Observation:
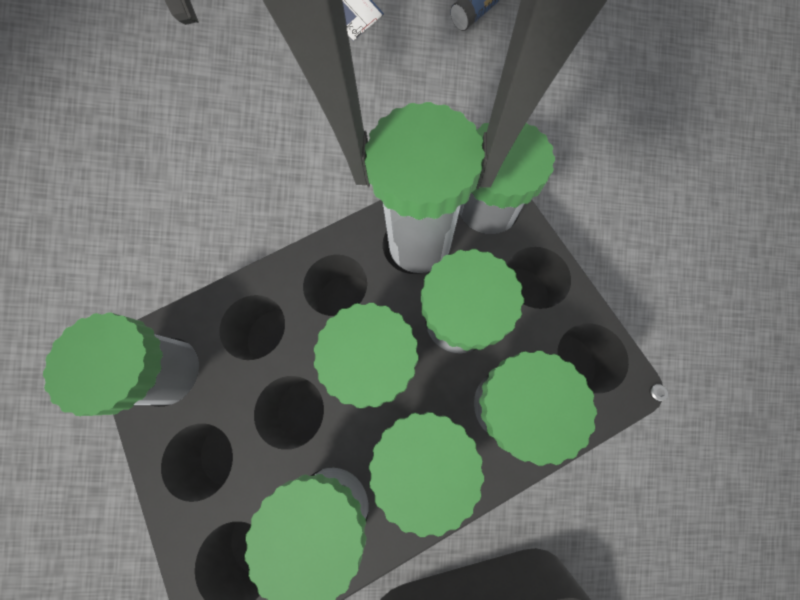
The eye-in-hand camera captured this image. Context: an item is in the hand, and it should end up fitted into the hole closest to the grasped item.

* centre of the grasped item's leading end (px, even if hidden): [419, 245]
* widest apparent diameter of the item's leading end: 54 px
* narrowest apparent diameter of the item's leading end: 49 px
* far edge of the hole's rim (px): [414, 215]
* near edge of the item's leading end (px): [419, 270]
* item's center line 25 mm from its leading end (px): [420, 219]
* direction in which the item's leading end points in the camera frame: [0.03, 0.27, 0.96]
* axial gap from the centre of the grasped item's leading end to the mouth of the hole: 1 mm
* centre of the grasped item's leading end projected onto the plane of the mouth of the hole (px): [419, 246]
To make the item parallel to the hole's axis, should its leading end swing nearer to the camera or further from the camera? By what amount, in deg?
0°
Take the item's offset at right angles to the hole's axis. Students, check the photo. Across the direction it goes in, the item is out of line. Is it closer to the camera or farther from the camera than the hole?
Closer
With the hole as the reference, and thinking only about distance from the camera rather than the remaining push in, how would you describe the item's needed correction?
Further from the camera
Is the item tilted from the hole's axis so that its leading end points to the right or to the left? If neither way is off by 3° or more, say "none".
none
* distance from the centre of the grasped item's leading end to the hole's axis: 3 mm
